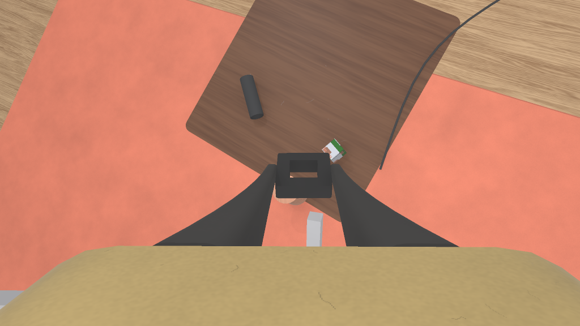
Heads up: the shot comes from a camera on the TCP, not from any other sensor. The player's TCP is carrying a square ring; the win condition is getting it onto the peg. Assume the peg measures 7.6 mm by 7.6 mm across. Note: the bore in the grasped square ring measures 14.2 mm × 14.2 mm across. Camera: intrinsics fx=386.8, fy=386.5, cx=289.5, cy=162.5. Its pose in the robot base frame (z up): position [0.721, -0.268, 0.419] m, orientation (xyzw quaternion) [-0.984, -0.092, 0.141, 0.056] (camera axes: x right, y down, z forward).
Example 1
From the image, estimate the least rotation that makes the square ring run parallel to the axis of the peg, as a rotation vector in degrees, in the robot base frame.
[-6, -1, 1]
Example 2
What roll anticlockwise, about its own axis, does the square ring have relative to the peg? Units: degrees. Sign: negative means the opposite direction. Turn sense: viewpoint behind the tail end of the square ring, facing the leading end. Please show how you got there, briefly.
Across its leading end, its midline runs from [277, 180] to [330, 180]
Matched to the peg, that would run from [278, 177] to [329, 184]
So it's rolled about 13° anticlockwise
Final answer: +13
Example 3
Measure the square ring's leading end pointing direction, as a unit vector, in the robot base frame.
[-0.02, -0.73, -0.68]
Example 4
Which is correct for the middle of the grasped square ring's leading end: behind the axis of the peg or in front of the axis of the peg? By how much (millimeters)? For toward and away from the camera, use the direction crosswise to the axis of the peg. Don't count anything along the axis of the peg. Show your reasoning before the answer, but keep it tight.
Leading end at [303, 180], peg at [315, 216]
Gap along the axis ≈ 26.5 mm
Pushed straight on, it lands at [303, 221]
Its miss has a component of 5.0 px toward the viewer
Scale that way ≈ 1.17 px/mm
Offset = 5.0 / 1.17 = 4.3 mm
Final answer: 4.3 mm in front
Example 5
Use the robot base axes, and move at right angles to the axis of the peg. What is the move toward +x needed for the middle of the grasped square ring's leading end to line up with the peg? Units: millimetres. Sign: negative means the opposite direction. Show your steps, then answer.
Move to the right ≈ 6.6 mm, along [0.96, 0.17, -0.22]
Move away from the viewer ≈ 4.3 mm, along [-0.28, 0.59, -0.76]
x: 6.6 × 0.96 + 4.3 × -0.28 = 5.1 mm
Final answer: +5.1
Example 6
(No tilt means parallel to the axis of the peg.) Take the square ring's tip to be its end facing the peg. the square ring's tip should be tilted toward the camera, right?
yes
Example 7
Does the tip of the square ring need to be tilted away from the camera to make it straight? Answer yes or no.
no
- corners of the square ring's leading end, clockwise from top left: [278, 164], [328, 164], [331, 198], [275, 198]
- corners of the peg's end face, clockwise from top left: [309, 211], [323, 213], [320, 221], [306, 219]
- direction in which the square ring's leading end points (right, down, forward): [0.02, 0.80, 0.60]
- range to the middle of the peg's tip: 21.7 cm
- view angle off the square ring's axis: 51°
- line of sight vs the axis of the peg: 51°
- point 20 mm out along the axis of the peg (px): [316, 186]
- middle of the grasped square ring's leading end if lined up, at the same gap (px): [316, 176]
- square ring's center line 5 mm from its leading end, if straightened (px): [303, 172]
